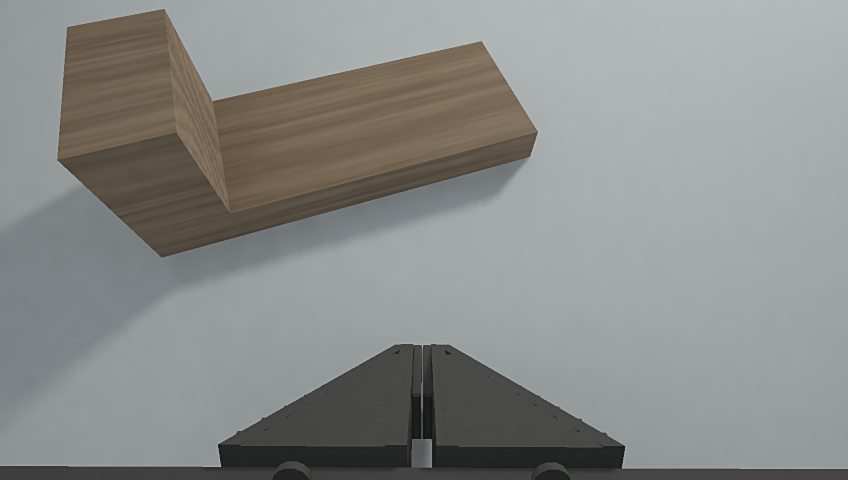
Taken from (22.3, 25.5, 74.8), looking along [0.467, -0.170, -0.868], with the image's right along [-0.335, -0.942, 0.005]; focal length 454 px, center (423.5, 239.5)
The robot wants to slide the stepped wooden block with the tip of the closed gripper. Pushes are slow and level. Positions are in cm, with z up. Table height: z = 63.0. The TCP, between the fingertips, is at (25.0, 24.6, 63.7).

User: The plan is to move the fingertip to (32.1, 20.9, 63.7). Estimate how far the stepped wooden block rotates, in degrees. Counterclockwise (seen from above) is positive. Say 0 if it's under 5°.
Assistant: 8

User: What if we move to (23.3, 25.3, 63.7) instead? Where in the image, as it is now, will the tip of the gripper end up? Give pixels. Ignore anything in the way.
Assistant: (417, 443)
